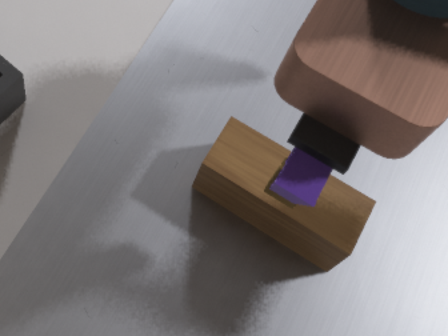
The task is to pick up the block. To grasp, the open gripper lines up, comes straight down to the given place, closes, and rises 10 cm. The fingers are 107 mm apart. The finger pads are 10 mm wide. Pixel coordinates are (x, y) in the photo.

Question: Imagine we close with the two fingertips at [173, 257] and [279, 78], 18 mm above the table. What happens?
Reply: It's held firmly, and lifts cleanly.
